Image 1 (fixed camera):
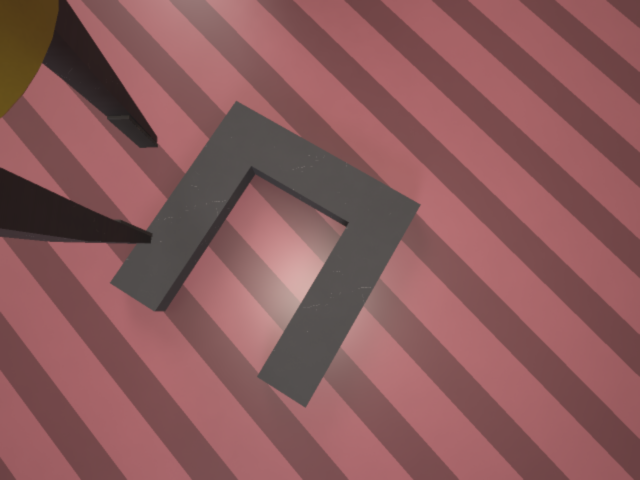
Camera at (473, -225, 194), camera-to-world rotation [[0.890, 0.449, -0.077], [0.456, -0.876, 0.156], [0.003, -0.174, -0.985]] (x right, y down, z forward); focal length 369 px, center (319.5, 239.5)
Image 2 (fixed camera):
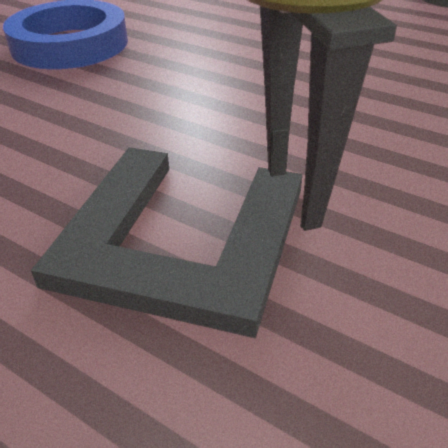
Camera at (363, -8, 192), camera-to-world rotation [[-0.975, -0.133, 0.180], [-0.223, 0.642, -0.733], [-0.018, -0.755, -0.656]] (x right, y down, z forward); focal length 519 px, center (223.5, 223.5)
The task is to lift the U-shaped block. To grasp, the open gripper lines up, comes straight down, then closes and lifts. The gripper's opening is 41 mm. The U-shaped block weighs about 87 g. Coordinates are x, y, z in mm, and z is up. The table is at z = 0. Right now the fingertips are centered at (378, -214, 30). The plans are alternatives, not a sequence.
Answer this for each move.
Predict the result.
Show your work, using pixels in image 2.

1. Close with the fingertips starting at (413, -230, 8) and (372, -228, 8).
Open fingertips: (231, 205) and (303, 217)
Their height above the table: 8 mm
Way in: clear.
The fingers overlap it by 5 mm from their tips.
Width at the pads: 26 mm
Once gripped, the pads press on it head-on.
Weight: about 87 g
Center of mass: (175, 236), 54 mm horizontally from the middle of where it's gripped
The pads can hold that.
Answer: It's held firmly, and lifts cleanly.

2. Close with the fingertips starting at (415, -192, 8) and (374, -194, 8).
Open fingertips: (211, 251) and (292, 260)
Their height above the table: 8 mm
Way in: clear.
The fingers overlap it by 5 mm from their tips.
Width at the pads: 27 mm
Once gripped, the pads press on it about 5° from head-on.
Weight: about 87 g
Center of mass: (175, 236), 44 mm horizontally from the middle of where it's gripped
The pads can hold that.
Answer: It's held firmly, and lifts cleanly.
